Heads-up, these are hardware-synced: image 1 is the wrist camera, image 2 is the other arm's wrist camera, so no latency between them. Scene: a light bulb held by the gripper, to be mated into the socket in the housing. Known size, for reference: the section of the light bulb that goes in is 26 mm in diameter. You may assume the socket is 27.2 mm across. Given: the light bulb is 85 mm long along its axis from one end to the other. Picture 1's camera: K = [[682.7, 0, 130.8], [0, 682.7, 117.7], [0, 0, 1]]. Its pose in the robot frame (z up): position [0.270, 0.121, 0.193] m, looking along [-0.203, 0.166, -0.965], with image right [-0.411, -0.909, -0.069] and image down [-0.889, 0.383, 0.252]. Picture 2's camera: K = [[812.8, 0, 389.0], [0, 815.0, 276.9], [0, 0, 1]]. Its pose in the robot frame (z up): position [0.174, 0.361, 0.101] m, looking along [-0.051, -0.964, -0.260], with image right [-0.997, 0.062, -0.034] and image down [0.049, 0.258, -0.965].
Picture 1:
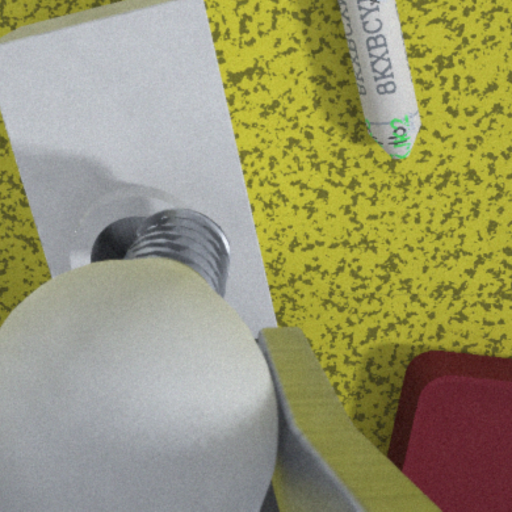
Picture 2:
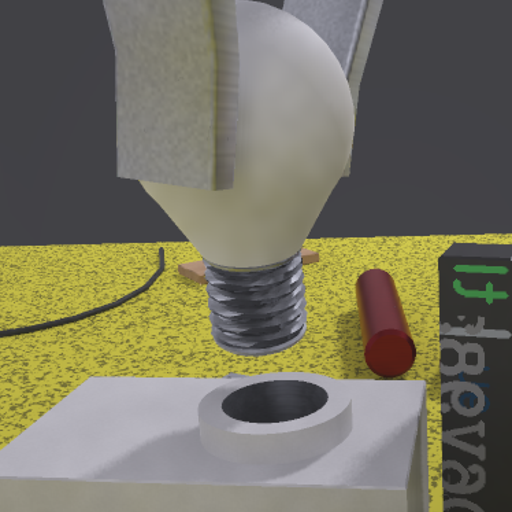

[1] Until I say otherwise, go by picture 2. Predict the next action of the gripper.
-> Swing the light bulb's rear end 11.9 degrees away from the camera, pivoting on its leading end. Shift the light bulb 2.5 mm right and 15.7 mm toward the camera. Then guide it straight in.
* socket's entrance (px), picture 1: [138, 261]
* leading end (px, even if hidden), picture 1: [182, 250]
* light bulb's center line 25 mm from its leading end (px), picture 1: [162, 306]
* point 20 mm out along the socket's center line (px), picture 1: [134, 296]
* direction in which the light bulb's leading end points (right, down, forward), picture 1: [0.25, -0.33, 0.91]
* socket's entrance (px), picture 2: [275, 400]
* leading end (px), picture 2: [260, 332]
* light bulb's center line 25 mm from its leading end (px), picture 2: [252, 248]
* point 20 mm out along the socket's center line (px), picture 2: [269, 326]
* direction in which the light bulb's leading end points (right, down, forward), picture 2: [0.01, 0.89, 0.45]
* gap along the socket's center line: 13.2 mm
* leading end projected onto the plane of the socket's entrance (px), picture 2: [264, 378]
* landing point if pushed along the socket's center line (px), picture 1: [182, 229]
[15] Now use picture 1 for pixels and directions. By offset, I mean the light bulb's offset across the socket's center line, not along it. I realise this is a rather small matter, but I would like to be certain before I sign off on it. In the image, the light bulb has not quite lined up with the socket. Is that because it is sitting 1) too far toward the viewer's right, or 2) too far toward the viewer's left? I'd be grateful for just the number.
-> 1
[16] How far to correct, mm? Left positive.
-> 11.7 mm
